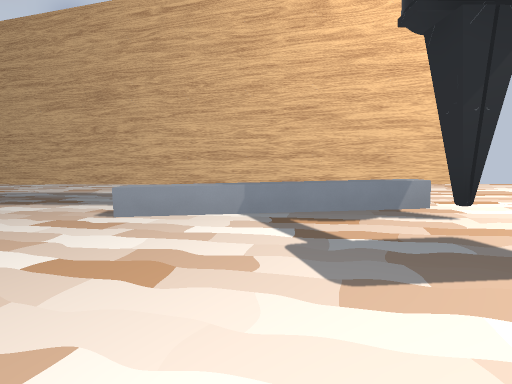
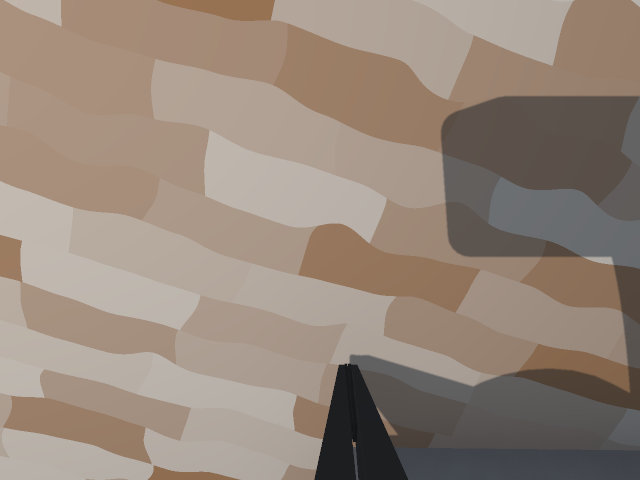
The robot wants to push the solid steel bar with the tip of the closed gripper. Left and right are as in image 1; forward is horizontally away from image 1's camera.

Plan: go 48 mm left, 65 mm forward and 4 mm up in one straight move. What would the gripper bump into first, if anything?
The solid steel bar
